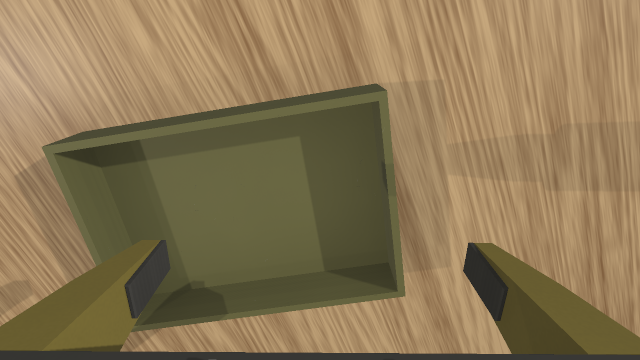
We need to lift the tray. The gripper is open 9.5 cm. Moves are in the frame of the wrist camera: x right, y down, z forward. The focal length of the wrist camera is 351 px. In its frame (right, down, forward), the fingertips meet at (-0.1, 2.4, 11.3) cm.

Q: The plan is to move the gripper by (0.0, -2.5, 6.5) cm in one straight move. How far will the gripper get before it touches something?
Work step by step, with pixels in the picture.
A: Path of the gripper's tip: (317, 255) to (318, 178)
Height above the table: 9.4 cm to 2.5 cm
Nothing is in the way.
Answer: All the way

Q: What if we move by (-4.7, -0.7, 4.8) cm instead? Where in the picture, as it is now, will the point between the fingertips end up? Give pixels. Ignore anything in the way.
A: (215, 217)

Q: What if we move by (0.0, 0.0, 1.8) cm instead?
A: (317, 244)

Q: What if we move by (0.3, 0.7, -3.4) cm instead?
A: (328, 319)

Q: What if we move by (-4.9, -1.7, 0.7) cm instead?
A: (174, 200)
